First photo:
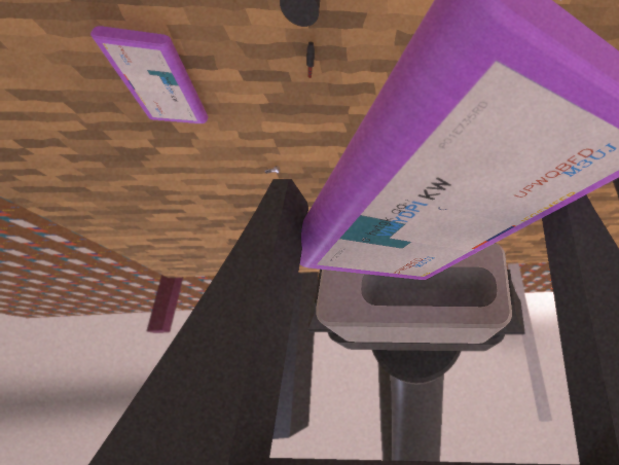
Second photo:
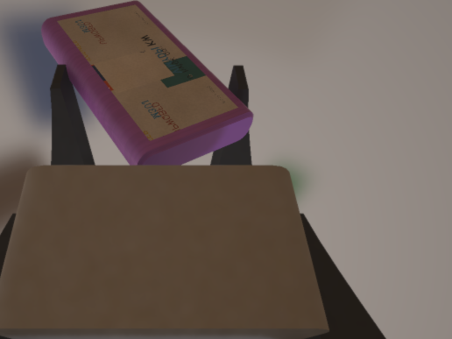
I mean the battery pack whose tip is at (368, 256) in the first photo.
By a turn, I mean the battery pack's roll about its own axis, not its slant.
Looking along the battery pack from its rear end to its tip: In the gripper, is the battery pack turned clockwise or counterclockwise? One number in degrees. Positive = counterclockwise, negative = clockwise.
6
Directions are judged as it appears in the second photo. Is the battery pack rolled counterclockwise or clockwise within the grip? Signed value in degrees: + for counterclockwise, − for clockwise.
-6
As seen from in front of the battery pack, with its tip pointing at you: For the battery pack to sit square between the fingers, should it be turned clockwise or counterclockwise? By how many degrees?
6° counterclockwise
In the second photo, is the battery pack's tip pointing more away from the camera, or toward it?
toward
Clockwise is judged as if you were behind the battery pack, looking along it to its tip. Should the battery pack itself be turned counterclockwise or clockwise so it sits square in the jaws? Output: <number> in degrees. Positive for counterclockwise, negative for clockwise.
-6
